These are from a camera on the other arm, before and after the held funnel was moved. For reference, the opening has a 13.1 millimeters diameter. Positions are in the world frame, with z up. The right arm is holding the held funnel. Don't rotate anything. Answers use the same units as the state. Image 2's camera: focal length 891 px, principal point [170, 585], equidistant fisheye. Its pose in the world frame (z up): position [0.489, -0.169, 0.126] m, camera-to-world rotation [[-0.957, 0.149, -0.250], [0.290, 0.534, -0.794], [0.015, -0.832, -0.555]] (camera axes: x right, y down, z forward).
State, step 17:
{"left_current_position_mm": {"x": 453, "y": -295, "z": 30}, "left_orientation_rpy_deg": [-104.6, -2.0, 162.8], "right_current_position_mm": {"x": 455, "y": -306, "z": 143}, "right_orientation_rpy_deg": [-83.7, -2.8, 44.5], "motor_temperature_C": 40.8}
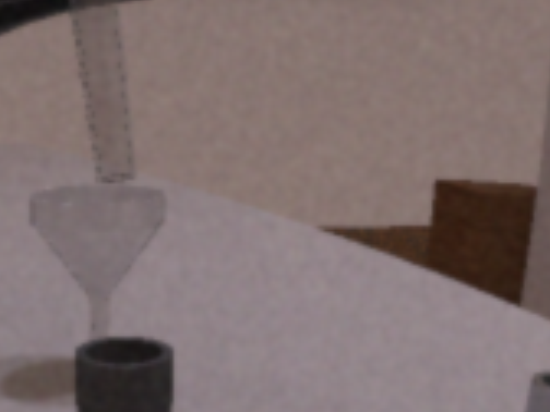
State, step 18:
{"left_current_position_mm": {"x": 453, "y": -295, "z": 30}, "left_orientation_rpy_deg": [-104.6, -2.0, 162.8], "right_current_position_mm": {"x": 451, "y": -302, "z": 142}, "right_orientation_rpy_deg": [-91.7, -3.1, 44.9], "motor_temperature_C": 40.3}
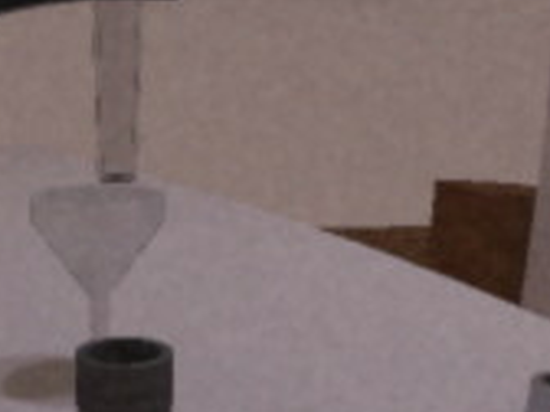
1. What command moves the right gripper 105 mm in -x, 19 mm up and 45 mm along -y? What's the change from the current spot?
{"x": -105, "y": -45, "z": 19}
